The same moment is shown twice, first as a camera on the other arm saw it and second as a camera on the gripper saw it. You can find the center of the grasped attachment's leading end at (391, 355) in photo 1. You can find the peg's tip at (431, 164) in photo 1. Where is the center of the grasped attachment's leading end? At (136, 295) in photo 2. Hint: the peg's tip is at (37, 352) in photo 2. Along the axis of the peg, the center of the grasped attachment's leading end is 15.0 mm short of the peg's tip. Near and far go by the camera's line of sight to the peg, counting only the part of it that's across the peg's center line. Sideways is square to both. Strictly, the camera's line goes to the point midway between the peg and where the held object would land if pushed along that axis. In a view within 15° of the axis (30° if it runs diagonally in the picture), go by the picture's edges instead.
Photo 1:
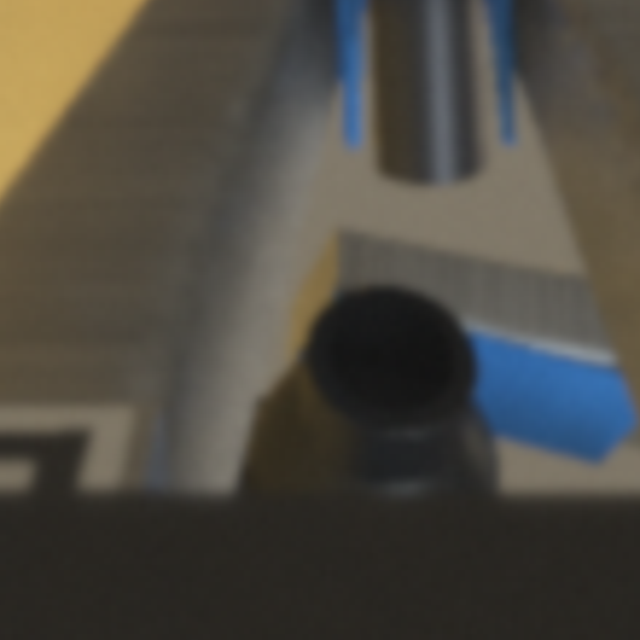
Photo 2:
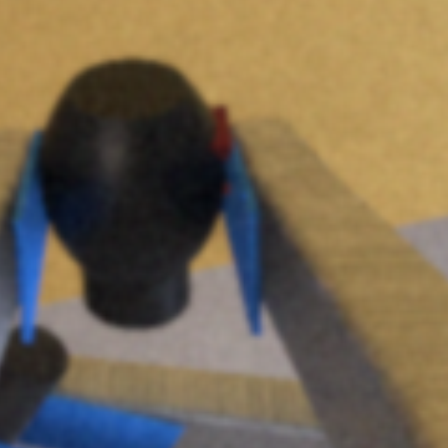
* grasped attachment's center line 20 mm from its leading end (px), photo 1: (371, 472)
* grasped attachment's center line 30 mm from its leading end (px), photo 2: (129, 129)
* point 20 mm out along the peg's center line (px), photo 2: (90, 277)
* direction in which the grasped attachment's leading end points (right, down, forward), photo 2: [0.10, 0.84, 0.54]
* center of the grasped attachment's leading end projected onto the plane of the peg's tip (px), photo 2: (96, 349)
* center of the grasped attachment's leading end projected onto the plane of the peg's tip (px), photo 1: (384, 205)
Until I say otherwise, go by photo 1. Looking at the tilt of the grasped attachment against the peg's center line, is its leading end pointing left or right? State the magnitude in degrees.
right, 7.9°
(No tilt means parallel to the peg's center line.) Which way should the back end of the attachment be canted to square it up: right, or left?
It should be canted right.
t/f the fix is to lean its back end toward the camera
true
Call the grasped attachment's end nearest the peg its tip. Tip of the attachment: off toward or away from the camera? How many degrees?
Toward, 28.1°
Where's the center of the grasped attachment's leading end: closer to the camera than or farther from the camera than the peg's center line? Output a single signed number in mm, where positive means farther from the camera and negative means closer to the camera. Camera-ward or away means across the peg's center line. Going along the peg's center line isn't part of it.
-10
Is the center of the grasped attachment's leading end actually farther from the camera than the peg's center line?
no
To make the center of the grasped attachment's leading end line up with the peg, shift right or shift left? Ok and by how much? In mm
right, 5 mm
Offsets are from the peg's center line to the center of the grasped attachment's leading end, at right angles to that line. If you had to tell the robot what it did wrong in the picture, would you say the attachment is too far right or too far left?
I'd say it's too far left.
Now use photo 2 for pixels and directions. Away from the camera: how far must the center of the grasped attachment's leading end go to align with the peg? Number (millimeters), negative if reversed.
-8
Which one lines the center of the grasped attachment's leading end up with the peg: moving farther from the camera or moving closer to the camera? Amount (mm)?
closer, 8 mm
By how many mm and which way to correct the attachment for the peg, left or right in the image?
7 mm left
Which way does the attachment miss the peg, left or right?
right
